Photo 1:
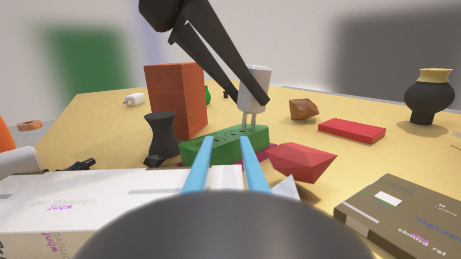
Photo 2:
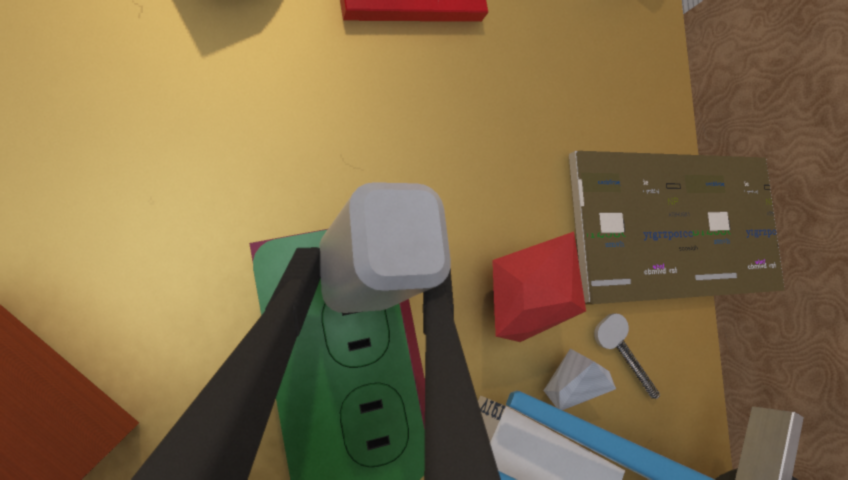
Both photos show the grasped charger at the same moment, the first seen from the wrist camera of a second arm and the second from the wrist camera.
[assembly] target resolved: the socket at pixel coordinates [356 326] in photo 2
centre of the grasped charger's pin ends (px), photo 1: (248, 127)
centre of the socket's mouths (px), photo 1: (237, 132)
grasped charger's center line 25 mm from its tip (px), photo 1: (251, 105)
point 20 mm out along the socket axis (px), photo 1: (235, 114)
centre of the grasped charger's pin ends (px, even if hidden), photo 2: (344, 281)
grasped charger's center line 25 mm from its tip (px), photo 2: (362, 266)
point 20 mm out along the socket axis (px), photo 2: (358, 331)
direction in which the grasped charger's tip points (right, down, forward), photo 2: [-0.36, 0.27, 0.89]
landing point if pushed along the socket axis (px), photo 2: (344, 281)
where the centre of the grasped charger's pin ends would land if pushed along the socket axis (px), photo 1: (248, 128)

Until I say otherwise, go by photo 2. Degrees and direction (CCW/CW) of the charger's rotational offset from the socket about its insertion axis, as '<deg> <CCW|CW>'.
7.5 CW

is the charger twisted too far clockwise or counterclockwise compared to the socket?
clockwise

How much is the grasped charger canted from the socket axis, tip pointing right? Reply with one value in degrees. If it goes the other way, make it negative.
-11.5

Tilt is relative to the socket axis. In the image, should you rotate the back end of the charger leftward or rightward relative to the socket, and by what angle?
Leftward, 11.5°

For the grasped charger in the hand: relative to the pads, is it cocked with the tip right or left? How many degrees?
21.5 deg left

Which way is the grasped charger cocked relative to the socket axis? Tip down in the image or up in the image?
down

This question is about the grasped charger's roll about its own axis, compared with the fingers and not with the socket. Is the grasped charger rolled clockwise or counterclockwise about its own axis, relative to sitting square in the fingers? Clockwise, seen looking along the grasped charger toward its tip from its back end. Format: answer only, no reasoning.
counterclockwise

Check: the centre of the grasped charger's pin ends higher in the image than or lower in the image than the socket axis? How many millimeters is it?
16 mm higher

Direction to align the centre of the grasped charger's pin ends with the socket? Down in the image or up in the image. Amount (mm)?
16 mm down
